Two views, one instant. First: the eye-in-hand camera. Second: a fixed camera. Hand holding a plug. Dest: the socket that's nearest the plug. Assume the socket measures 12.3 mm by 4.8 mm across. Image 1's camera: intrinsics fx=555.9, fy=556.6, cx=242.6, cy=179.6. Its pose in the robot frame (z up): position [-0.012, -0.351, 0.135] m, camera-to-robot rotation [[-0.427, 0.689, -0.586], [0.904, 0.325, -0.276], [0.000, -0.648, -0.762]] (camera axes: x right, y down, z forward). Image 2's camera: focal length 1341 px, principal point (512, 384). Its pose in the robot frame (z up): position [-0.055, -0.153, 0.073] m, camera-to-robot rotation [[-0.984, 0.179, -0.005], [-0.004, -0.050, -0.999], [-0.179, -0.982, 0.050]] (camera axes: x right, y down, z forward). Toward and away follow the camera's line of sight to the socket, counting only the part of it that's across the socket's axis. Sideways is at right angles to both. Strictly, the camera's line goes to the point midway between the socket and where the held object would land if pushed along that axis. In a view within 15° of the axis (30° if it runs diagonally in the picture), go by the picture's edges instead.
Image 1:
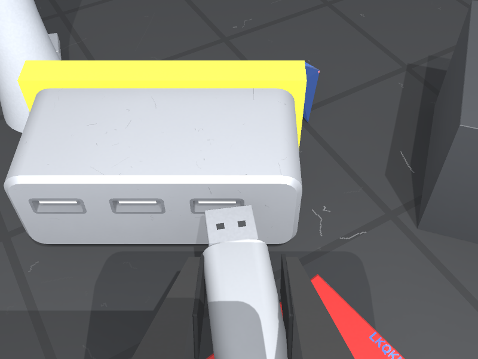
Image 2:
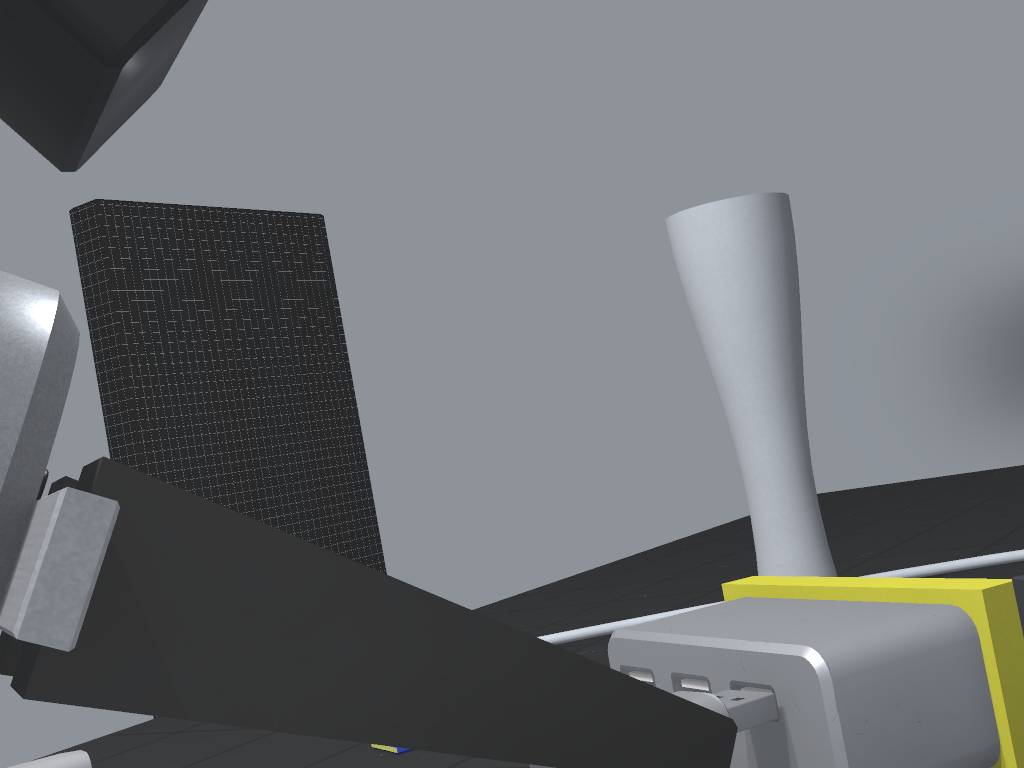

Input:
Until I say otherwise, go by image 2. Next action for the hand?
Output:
Swing the plug's rear end 9 degrees further from the camera, pivoting on its tip. Move the plug 0.3 cm further from the camera. Then push it straight in.
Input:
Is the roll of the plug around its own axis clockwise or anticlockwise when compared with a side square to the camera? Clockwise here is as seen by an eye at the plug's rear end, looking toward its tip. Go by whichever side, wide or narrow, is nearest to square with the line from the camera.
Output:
clockwise
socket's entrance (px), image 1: (217, 206)
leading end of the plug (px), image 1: (228, 212)
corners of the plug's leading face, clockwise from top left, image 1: (204, 209), (251, 204), (251, 215), (205, 220)
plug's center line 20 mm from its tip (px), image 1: (239, 280)
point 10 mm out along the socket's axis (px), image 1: (215, 238)
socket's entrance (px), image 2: (754, 700)
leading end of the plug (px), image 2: (753, 703)
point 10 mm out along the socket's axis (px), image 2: (707, 714)
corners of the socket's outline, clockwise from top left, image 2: (732, 684), (772, 690), (777, 717), (737, 710)
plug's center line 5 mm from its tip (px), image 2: (732, 710)
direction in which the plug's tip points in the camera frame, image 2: [0.82, -0.10, 0.56]
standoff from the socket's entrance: 0.2 cm
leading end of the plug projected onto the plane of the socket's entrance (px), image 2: (763, 700)
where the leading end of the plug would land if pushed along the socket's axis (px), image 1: (228, 205)
